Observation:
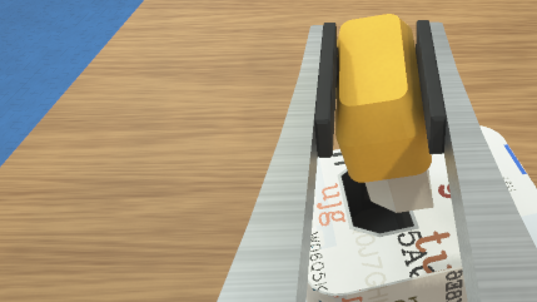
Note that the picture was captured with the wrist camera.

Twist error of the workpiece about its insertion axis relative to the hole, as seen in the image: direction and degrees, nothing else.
clockwise 12°
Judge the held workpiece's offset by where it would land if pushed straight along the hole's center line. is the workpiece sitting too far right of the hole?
yes
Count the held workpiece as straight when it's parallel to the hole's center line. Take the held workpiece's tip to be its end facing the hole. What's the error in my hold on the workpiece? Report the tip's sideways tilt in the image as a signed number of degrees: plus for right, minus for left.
8°
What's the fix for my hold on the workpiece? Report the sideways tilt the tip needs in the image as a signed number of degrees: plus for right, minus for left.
-8°
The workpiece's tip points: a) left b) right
b
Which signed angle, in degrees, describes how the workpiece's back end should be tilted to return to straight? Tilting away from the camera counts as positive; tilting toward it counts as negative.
+13°
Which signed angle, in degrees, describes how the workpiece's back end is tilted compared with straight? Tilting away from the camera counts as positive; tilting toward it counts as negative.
-13°
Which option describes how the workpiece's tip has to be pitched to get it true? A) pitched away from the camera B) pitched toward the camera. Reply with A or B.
B
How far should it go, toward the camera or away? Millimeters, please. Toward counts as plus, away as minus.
-4.9 mm
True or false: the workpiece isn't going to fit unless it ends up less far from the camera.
False
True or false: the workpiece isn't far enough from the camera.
True
